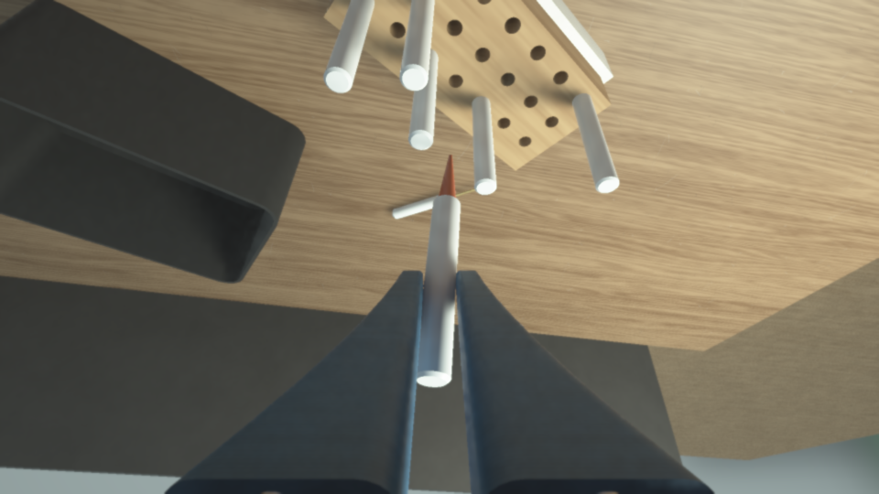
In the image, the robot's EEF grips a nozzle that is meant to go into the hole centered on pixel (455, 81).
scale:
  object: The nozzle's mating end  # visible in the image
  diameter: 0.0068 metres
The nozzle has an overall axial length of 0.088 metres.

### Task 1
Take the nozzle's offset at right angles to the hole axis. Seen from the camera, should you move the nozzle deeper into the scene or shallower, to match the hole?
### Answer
Deeper
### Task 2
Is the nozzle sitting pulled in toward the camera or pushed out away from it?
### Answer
Pulled in toward the camera, 9.4 mm.
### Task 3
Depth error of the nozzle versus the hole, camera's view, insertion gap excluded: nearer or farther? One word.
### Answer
nearer
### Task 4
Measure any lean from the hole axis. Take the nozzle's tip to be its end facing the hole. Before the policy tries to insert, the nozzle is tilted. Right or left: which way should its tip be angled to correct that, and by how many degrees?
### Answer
Left, 2 degrees
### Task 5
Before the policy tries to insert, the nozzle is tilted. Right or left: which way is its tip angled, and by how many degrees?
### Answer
Right, 2 degrees
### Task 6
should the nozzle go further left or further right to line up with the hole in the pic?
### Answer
further right
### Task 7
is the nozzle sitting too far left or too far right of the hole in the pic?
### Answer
too far left
